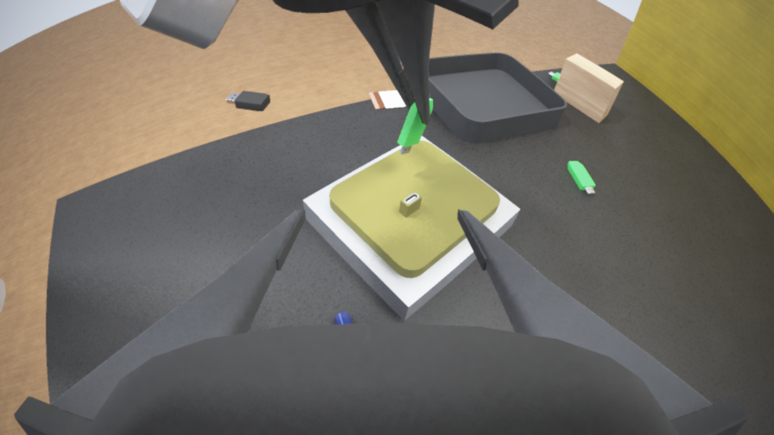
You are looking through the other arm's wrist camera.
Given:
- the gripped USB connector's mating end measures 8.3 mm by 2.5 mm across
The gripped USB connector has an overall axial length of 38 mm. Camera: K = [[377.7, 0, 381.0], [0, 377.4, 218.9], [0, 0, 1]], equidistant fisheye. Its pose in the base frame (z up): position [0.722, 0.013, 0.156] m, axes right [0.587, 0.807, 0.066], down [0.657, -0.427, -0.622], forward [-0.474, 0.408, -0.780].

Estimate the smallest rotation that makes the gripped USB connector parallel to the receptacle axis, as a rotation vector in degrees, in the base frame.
[17, 1, 0]
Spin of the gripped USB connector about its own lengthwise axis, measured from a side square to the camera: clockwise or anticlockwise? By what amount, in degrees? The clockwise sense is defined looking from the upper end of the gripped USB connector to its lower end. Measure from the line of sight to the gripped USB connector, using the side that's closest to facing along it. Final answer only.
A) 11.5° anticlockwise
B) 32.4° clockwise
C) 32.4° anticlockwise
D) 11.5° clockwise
B
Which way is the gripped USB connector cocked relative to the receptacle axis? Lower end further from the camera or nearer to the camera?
Nearer
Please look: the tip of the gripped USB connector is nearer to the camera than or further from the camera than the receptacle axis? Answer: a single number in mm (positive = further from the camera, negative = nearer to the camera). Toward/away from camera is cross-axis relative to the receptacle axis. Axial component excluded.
+29
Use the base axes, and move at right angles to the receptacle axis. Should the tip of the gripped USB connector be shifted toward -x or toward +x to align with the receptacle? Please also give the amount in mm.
+x, 26 mm
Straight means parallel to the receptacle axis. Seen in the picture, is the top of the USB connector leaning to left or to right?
right
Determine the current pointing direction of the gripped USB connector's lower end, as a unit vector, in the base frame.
[0.02, -0.29, -0.96]
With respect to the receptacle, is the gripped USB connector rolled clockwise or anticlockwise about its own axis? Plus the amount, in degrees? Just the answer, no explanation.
Anticlockwise, 0.3°
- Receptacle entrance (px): (411, 198)
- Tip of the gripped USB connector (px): (404, 152)
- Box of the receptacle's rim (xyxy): [405, 194, 417, 202]
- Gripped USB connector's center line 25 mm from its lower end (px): (417, 118)
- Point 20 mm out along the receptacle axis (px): (416, 174)
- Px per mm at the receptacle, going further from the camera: 1.3
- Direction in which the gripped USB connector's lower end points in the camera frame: [-0.29, 0.73, 0.62]
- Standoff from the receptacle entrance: 9 mm
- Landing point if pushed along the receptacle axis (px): (402, 163)
